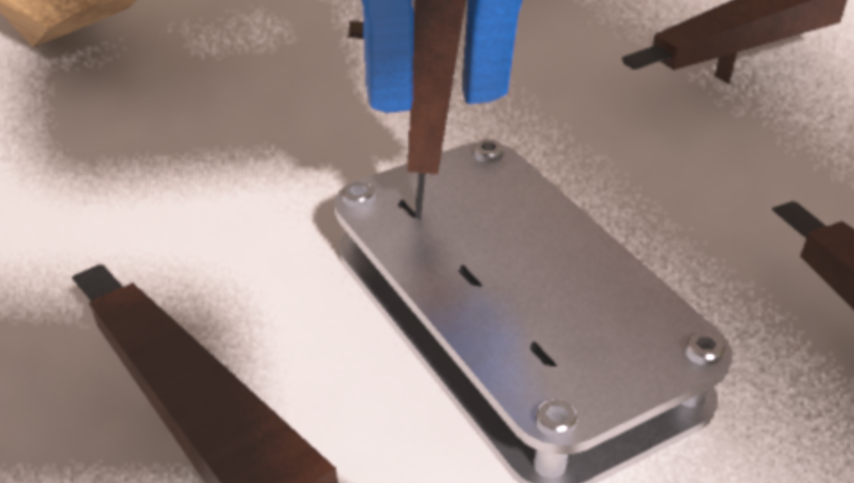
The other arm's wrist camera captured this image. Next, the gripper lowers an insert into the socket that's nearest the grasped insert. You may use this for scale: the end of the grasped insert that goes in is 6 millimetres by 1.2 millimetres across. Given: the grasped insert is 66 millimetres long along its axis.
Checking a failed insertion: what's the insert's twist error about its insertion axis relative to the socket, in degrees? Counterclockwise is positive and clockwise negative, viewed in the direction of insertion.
-30°
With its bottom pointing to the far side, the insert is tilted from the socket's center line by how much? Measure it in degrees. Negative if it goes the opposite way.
-3
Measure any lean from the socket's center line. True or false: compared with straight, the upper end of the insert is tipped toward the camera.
False
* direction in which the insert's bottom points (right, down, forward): [-0.11, 0.72, 0.69]
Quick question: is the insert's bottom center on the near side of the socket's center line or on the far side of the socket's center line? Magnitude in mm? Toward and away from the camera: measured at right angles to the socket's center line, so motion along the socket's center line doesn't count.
near side, 1.3 mm
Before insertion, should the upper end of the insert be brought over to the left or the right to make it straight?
left
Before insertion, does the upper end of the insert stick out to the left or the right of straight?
right
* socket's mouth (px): (406, 209)
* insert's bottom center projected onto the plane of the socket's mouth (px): (417, 213)
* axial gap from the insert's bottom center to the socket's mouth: 0.3 mm
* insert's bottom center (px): (417, 212)
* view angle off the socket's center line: 53°
